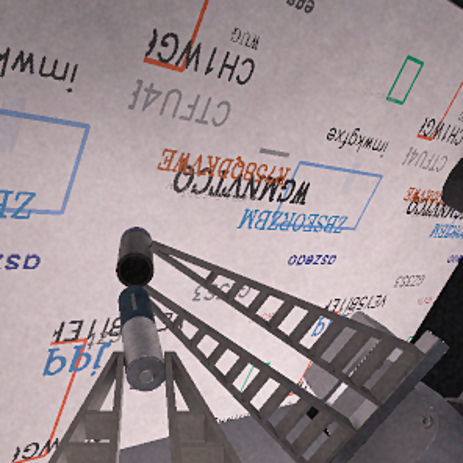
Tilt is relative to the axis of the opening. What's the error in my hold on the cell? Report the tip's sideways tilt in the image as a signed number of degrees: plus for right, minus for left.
-5°
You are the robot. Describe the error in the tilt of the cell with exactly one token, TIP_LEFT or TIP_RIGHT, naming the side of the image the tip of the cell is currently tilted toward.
TIP_LEFT
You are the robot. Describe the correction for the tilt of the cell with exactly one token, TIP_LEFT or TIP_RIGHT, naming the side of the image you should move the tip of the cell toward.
TIP_RIGHT
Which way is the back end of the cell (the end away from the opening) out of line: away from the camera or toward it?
Away from the camera
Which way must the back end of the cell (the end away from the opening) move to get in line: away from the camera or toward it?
Toward it
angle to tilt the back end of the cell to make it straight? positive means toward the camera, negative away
+2°
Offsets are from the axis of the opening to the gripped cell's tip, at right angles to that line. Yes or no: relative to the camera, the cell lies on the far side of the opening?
Yes
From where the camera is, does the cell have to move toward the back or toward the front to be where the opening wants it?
front
